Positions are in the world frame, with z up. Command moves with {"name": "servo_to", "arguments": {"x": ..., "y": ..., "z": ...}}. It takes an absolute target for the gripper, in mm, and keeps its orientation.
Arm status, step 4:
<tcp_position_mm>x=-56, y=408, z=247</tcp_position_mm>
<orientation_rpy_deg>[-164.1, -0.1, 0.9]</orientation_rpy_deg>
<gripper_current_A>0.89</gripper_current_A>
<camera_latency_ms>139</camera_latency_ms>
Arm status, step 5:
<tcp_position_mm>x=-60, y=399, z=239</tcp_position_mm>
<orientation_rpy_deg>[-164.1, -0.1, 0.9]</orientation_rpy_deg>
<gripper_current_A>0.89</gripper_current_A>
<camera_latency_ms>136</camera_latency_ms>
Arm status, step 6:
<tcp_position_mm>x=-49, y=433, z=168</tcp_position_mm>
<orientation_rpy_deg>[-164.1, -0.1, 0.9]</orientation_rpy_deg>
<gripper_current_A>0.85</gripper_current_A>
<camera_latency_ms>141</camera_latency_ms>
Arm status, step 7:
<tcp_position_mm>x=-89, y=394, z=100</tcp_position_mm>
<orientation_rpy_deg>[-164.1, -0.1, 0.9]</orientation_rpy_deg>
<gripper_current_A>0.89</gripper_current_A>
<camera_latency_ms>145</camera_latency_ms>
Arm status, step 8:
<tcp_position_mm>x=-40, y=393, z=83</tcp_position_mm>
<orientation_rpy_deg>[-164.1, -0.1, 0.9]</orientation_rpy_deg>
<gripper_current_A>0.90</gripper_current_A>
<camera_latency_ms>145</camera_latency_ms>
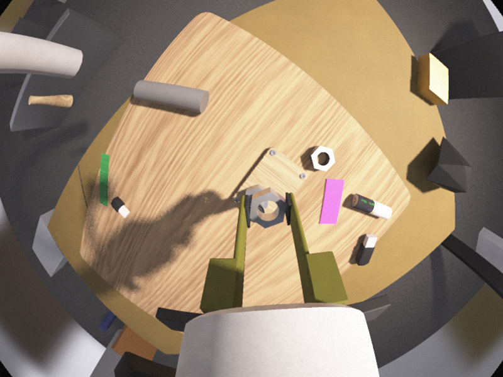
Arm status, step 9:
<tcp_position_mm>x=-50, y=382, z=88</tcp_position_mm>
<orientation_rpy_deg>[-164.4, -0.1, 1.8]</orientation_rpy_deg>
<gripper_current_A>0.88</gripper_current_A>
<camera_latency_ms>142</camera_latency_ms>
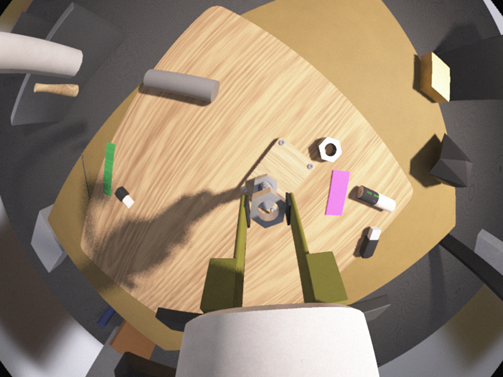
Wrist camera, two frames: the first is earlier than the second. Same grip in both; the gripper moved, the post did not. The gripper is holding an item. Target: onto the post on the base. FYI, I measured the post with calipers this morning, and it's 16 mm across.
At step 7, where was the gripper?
x=-89, y=394, z=100

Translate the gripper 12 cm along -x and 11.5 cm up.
{"name": "servo_to", "arguments": {"x": -170, "y": 382, "z": 203}}
